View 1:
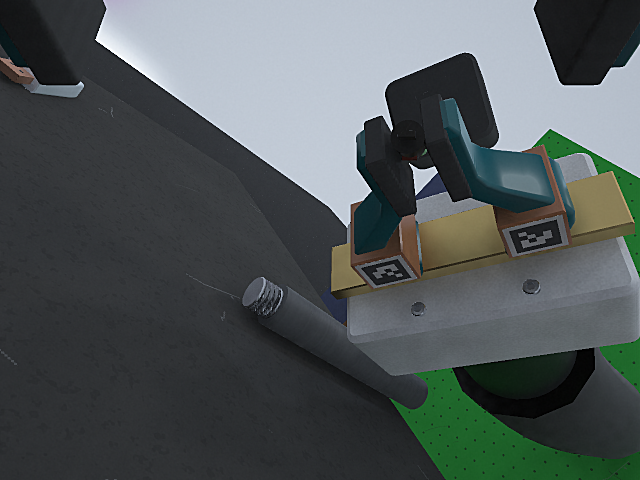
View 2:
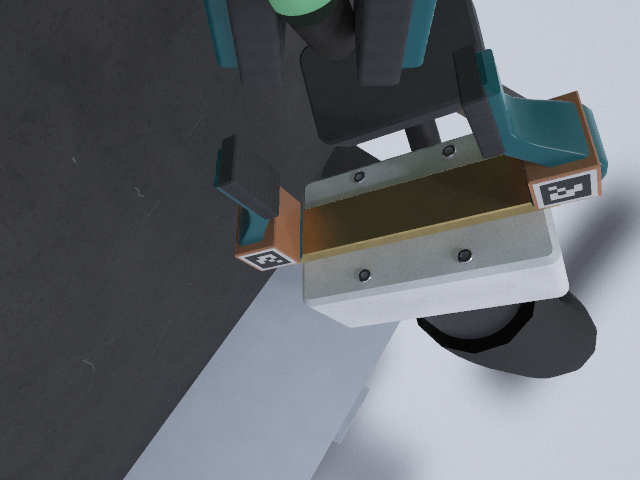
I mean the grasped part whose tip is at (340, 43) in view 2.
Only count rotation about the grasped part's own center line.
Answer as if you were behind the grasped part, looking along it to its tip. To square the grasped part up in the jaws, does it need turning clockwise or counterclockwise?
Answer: Clockwise

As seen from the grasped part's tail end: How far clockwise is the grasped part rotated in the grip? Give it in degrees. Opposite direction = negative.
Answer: -17.9

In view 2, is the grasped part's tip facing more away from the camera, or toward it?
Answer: Away

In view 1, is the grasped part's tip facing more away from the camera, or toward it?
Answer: Toward

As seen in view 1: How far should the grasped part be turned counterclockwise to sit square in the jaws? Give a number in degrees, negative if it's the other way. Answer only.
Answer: 17.9

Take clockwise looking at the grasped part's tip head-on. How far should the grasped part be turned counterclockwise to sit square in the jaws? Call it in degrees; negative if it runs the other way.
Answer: 17.9
